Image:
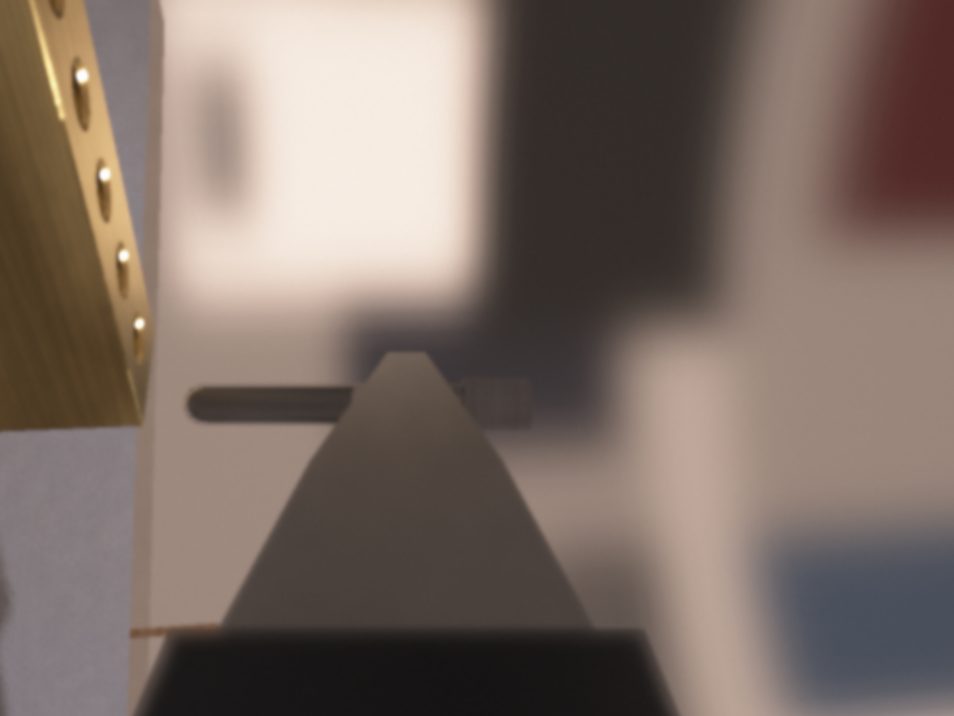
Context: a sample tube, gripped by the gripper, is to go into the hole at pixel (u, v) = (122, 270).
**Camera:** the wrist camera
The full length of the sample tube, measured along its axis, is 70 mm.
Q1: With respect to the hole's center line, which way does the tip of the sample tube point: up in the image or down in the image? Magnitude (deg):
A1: up, 1°
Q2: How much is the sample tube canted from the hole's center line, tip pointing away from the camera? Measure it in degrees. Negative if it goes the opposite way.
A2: +8
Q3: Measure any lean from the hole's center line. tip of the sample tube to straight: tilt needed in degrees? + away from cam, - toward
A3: -8°
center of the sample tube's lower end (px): [184, 404]
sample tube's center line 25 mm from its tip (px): [307, 404]
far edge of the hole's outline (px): [127, 272]
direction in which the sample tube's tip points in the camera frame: [-1.00, 0.00, 0.00]
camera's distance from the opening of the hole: 16.7 cm
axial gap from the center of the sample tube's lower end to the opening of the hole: 10.3 mm
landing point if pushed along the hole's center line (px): [131, 406]
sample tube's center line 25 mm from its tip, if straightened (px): [308, 400]
